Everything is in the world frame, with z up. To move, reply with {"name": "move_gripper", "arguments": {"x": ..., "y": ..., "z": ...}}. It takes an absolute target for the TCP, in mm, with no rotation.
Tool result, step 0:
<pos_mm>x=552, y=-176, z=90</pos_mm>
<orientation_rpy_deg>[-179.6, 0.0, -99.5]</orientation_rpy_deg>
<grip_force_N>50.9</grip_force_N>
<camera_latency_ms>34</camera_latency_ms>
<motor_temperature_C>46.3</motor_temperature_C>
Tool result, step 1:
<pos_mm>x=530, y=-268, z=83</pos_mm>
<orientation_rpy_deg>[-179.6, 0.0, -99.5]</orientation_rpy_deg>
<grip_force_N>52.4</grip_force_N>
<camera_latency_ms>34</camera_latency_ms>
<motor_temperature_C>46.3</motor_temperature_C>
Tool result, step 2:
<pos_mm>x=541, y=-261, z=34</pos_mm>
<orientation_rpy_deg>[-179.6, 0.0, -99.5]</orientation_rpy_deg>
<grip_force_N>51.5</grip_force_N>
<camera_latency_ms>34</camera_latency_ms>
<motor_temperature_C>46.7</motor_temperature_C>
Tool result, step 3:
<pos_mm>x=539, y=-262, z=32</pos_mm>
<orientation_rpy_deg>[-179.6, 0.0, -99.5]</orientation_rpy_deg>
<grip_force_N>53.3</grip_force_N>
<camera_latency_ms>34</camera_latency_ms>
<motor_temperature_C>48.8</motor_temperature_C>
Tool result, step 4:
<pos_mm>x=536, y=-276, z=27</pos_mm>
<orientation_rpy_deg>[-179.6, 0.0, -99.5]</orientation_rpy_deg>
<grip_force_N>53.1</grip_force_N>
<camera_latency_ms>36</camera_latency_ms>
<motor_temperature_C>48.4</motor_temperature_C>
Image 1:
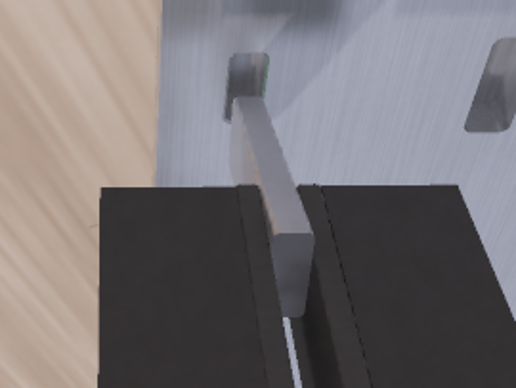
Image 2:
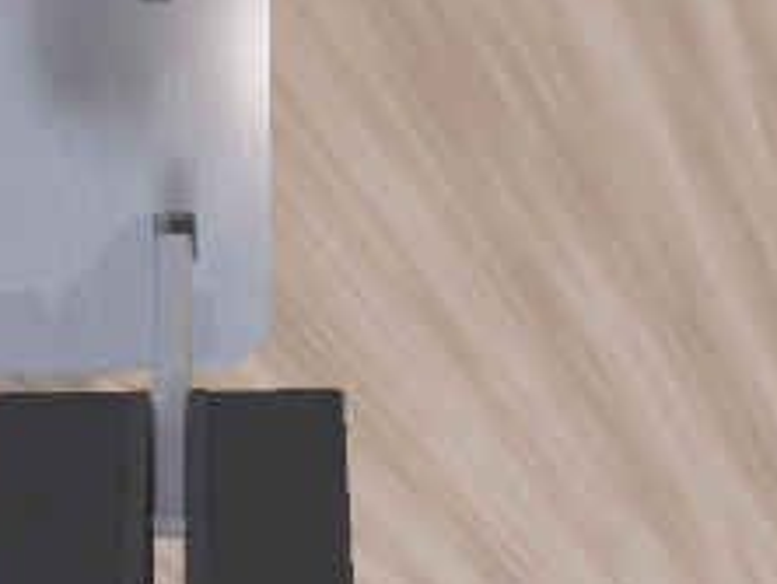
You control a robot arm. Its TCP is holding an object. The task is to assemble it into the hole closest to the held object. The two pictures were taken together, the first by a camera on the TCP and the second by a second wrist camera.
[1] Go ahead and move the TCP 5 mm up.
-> {"name": "move_gripper", "arguments": {"x": 536, "y": -276, "z": 32}}
